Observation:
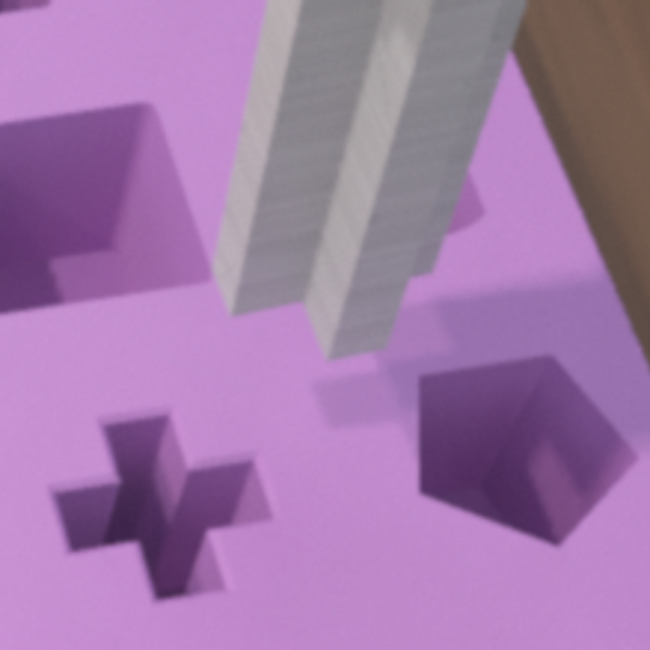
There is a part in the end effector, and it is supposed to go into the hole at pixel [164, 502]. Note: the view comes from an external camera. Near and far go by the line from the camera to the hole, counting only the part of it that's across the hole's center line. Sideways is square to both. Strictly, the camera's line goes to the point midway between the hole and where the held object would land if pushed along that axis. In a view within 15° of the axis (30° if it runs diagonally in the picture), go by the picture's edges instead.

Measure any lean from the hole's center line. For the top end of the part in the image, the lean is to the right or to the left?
left

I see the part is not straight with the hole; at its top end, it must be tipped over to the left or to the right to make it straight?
It must be tipped to the right.

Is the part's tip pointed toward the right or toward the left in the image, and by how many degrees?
Toward the right, 3.1°

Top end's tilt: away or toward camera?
toward

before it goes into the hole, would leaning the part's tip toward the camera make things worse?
no

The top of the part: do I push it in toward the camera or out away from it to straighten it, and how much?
Out away from the camera, 1.6 degrees

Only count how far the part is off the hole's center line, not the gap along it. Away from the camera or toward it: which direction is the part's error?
Away from the camera.

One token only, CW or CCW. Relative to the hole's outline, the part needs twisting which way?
CW

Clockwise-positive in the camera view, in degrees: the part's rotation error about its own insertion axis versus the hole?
-1.7°

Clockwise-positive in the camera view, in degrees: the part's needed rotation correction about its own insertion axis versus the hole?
1.7°

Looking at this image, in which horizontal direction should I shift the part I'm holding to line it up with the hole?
To the left.
